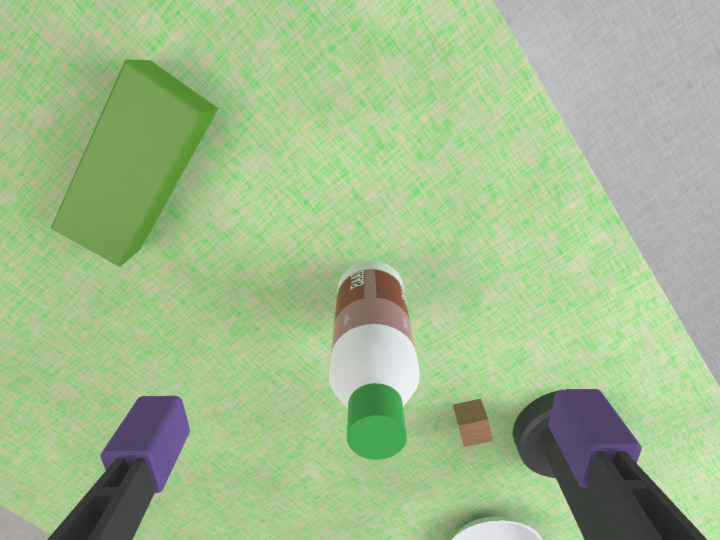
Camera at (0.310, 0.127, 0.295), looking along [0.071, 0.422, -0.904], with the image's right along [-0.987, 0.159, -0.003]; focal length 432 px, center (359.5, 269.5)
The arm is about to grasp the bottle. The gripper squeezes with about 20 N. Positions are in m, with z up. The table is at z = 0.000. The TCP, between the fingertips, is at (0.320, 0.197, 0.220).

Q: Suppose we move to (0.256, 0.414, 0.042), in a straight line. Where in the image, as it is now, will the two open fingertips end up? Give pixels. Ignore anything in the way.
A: (433, 445) and (536, 443)

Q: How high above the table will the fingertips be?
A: 0.042 m

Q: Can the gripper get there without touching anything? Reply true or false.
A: false

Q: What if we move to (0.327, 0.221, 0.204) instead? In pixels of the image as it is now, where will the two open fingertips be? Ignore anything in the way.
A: (210, 438) and (499, 434)

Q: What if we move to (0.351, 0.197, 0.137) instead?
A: (186, 273) and (389, 270)

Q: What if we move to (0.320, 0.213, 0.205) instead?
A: (227, 416) and (526, 411)

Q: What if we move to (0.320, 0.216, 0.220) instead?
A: (213, 473) and (548, 468)

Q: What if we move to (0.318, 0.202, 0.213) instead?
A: (212, 407) and (545, 402)

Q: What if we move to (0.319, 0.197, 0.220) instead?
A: (188, 414) and (552, 408)
